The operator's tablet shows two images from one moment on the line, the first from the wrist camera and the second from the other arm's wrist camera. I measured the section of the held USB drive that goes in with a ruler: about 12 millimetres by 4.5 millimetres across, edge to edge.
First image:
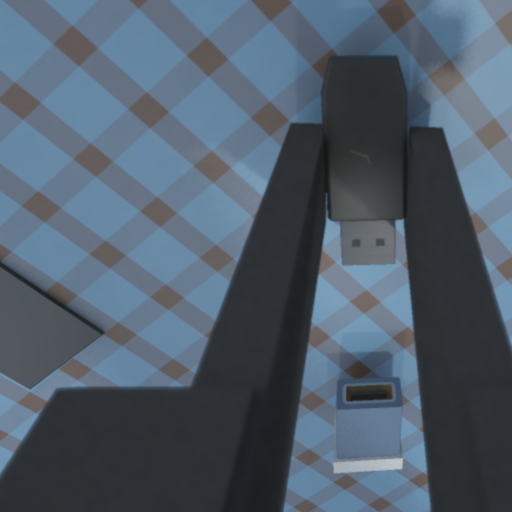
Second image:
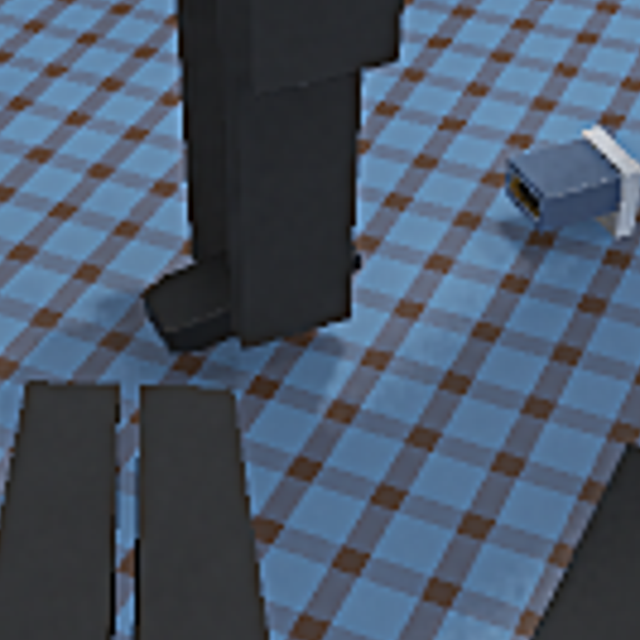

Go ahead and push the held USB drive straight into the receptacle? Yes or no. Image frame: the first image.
No. Tilt the held USB drive's tail end 3° to the right and 6° nearer to the camera, pivoting on its tip. Turn it 3° anticlockwise, as seen from its tail end. Shift the held USB drive 1.2 mm to the right and 1.0 mm further from the camera. Then slide it straight in.
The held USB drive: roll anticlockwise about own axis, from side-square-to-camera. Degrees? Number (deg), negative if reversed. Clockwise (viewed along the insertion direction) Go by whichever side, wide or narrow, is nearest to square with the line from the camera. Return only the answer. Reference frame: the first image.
-1
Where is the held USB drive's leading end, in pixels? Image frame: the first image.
(368, 260)
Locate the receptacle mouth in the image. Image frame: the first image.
(369, 392)
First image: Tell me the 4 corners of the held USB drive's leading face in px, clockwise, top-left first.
(342, 256), (394, 254), (395, 264), (341, 266)
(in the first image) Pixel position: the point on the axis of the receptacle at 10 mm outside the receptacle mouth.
(370, 365)
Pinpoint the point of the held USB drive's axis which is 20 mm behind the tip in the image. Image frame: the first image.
(366, 178)
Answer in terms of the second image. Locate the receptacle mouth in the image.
(524, 195)
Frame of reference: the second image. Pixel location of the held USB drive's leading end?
(348, 245)
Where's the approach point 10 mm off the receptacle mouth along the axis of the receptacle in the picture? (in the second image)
(484, 206)
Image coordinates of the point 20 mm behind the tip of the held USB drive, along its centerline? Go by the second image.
(265, 279)
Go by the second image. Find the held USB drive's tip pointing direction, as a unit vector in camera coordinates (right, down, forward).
[0.90, -0.39, 0.17]
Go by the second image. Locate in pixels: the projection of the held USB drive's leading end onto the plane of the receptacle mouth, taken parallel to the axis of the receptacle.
(528, 195)
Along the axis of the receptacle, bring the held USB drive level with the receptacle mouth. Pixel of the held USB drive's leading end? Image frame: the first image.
(364, 396)
